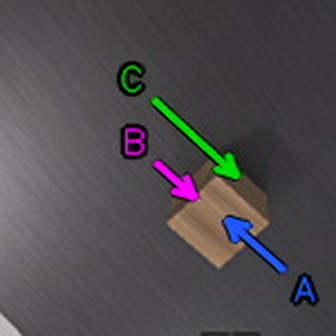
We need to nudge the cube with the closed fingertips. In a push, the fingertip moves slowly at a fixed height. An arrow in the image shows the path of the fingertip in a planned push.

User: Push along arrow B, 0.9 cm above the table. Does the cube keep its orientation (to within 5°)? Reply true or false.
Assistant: false
